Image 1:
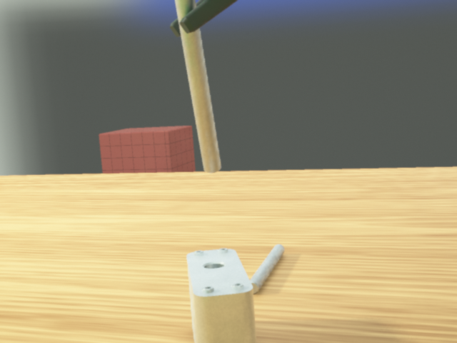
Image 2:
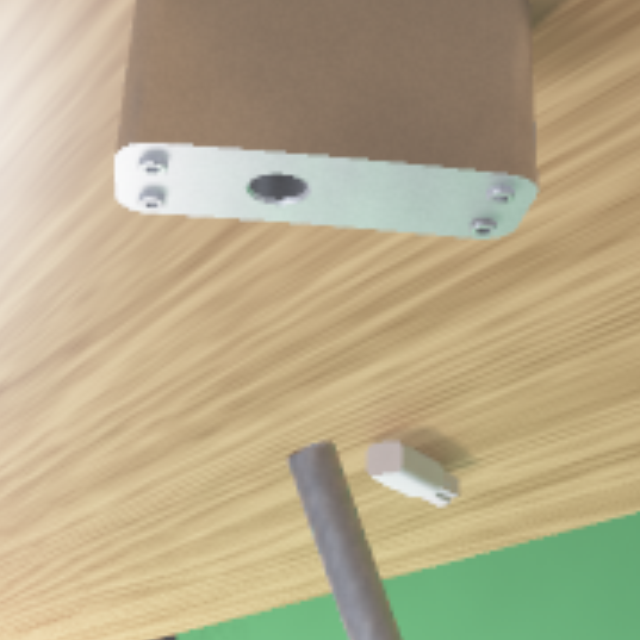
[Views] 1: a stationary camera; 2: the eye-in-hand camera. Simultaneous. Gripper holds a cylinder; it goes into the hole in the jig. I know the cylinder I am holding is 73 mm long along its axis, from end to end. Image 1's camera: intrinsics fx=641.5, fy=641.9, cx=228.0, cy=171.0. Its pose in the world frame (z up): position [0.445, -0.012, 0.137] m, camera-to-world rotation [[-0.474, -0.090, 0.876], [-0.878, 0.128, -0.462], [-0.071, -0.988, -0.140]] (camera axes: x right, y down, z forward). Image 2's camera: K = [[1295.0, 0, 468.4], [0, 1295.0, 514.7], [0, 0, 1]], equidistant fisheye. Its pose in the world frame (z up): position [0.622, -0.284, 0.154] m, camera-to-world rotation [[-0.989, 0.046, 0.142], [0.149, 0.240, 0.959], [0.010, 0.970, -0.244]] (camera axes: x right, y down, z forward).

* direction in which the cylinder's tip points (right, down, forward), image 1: [0.13, 0.86, 0.49]
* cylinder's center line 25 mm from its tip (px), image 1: [203, 111]
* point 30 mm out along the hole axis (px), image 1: [208, 192]
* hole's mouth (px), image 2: [278, 189]
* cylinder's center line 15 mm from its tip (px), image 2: [345, 553]

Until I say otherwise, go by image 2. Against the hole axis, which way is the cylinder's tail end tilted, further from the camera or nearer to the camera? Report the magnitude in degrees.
8 degrees further

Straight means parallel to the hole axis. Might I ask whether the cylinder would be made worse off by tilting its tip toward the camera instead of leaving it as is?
Yes
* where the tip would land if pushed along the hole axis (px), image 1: [220, 268]
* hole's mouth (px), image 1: [214, 265]
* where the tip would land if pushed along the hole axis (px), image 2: [318, 186]

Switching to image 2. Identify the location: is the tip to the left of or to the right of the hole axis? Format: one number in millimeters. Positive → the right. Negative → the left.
5.8

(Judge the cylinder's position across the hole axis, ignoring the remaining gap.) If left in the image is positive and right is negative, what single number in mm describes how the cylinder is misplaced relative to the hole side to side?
-5.8 mm

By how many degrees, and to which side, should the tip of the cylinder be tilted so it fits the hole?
20° to the right

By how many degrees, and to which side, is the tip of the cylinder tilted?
20° to the left
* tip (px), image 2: [309, 448]
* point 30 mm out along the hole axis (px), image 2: [269, 380]

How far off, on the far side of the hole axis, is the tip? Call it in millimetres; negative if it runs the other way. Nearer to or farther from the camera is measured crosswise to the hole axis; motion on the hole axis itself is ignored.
-1.4

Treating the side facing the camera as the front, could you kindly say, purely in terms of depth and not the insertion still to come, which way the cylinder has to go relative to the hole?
Toward the back
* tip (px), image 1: [212, 169]

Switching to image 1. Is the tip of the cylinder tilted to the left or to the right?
The tip is tilted to the right.
